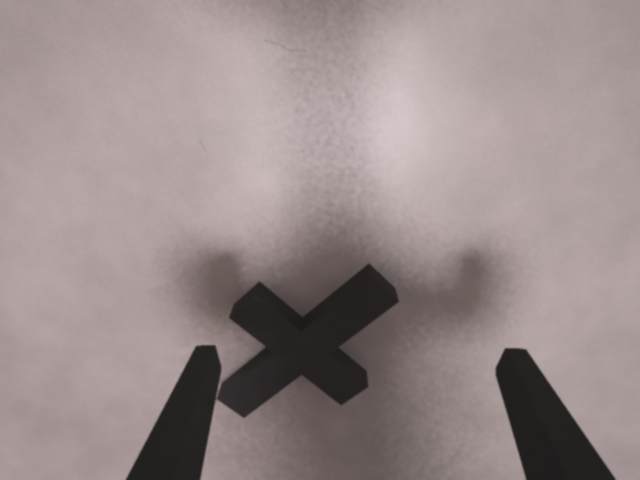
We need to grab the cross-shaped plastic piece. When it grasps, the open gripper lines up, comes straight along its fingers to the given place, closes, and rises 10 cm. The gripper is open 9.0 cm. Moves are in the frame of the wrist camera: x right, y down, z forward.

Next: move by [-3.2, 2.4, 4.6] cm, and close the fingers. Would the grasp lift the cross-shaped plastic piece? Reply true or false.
false
